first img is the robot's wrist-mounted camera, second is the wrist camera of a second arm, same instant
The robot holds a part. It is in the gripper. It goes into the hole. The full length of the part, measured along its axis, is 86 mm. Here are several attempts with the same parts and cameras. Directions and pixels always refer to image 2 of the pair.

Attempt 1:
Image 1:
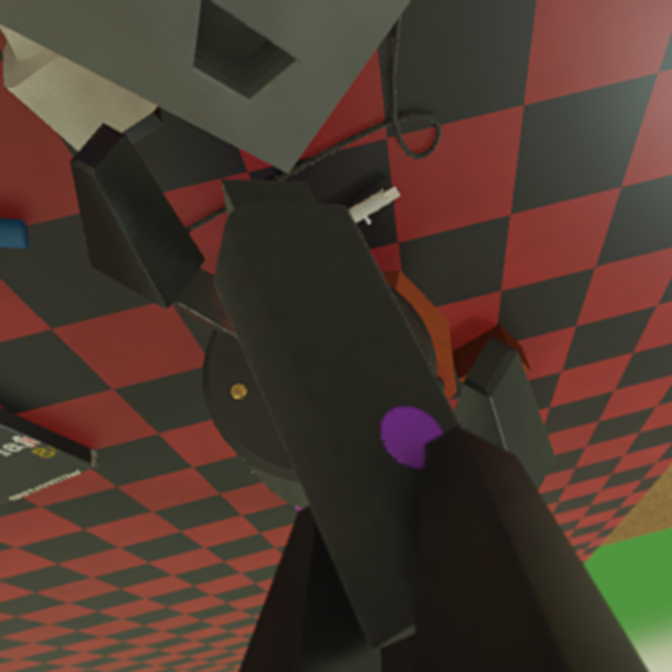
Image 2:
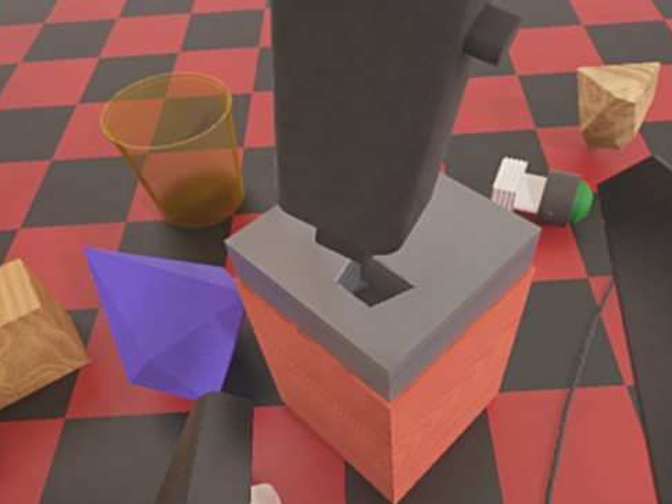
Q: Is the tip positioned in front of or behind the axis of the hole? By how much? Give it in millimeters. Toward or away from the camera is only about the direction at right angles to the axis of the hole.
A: In front, 10 mm
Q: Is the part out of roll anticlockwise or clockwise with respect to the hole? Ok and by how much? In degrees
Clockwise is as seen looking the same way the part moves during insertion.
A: Anticlockwise, 18°
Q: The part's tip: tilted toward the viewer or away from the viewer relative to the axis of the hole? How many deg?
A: Away, 6°
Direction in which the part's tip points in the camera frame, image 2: [-0.13, 0.49, 0.86]

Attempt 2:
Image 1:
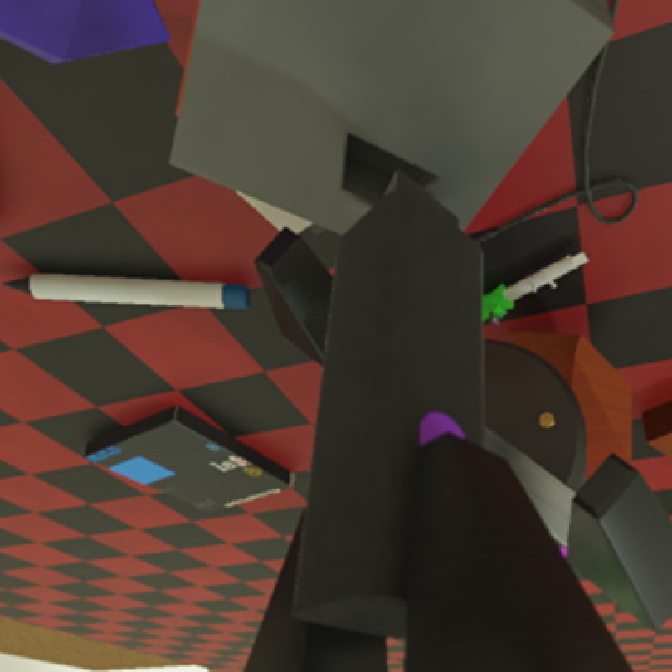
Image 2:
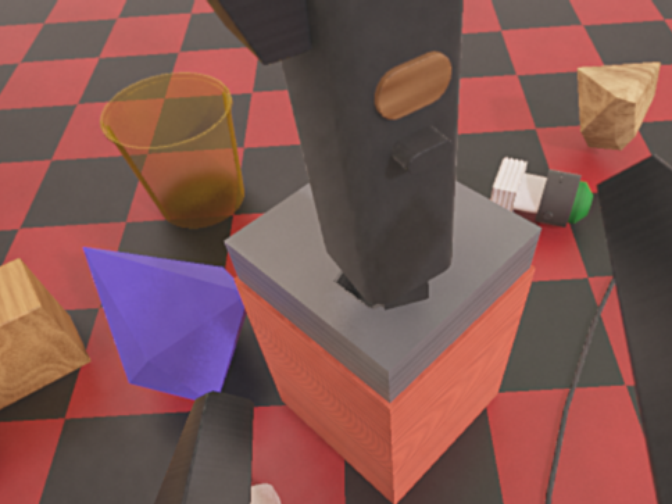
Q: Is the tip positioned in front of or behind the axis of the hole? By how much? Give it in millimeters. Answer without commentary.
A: In front, 6 mm
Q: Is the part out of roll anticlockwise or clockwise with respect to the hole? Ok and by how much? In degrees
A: Clockwise, 14°
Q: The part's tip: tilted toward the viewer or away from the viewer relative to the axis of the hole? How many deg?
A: 0°
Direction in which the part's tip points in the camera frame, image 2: [0.09, 0.55, 0.83]

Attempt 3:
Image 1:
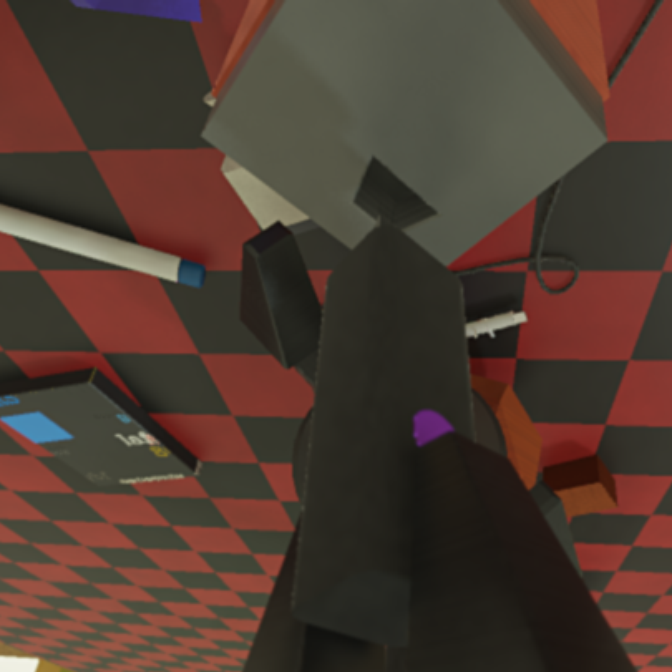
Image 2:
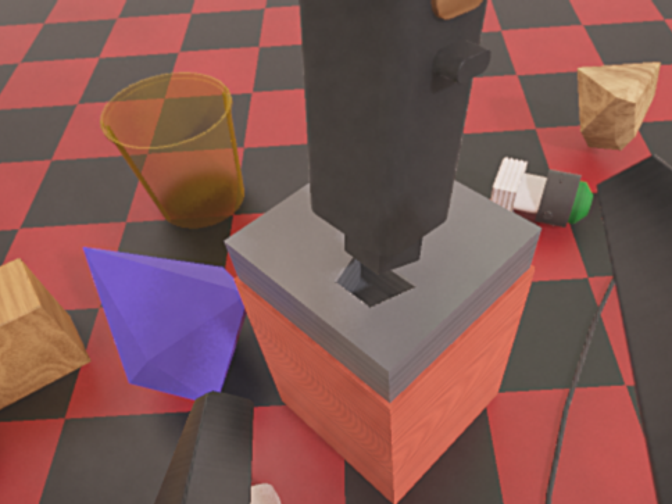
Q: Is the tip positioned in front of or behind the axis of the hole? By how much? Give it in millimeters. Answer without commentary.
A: In front, 3 mm
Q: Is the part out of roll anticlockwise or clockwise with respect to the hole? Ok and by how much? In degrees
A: 0°
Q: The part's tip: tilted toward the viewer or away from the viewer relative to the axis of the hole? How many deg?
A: Toward, 5°
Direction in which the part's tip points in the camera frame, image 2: [-0.05, 0.63, 0.78]

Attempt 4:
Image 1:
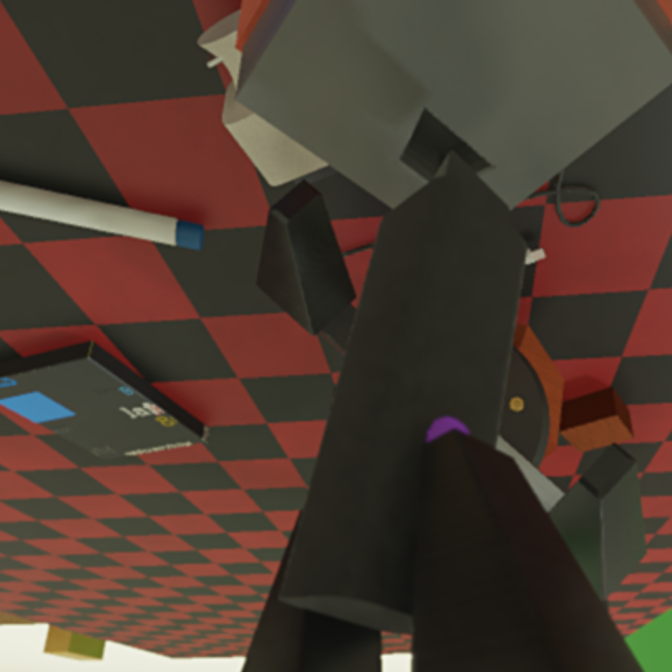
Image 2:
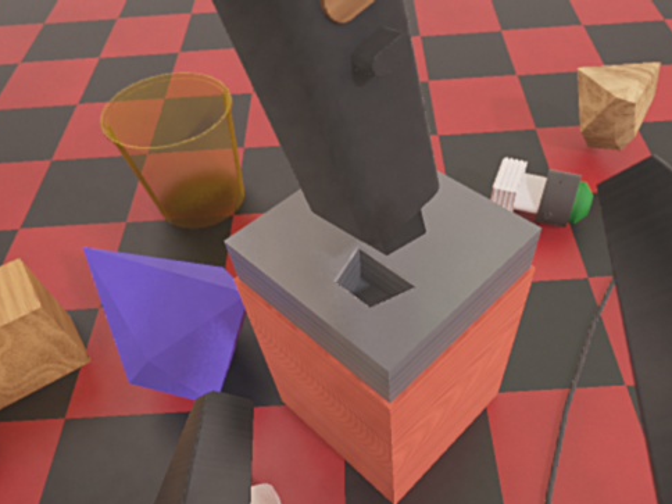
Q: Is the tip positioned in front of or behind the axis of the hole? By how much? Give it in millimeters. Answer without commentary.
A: Behind, 3 mm
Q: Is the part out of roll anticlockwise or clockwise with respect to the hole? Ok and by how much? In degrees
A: Clockwise, 1°
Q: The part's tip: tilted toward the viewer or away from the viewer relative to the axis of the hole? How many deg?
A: Away, 1°
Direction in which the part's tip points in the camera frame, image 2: [0.24, 0.52, 0.82]
